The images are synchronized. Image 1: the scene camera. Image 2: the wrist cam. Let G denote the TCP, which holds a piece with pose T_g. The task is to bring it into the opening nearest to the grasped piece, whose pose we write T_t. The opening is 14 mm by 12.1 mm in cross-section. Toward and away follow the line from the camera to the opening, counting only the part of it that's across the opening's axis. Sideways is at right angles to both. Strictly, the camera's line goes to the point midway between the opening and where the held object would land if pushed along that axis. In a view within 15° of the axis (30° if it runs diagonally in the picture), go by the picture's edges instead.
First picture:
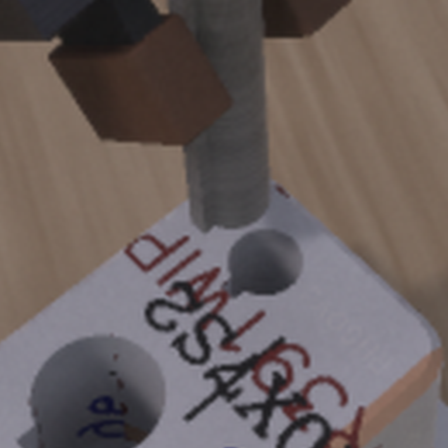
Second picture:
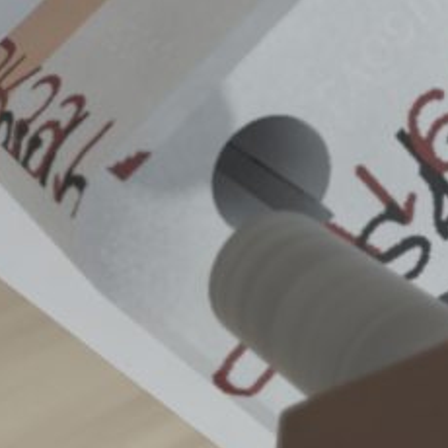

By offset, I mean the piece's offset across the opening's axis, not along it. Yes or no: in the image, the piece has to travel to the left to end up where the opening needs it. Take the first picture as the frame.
No

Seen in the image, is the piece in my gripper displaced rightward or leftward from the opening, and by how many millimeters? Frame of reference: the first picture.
Leftward, 4.6 mm

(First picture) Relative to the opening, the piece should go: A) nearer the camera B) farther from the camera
A

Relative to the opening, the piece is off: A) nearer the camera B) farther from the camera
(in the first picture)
B

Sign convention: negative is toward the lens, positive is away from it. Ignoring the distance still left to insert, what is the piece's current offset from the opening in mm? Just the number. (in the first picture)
5.4

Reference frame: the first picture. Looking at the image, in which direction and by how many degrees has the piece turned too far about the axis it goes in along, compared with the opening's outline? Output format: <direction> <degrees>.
counterclockwise 4.8

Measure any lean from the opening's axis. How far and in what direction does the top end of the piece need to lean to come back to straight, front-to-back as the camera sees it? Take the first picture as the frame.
2.9° away from the camera

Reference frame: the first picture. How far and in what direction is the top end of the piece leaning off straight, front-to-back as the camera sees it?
2.9° toward the camera
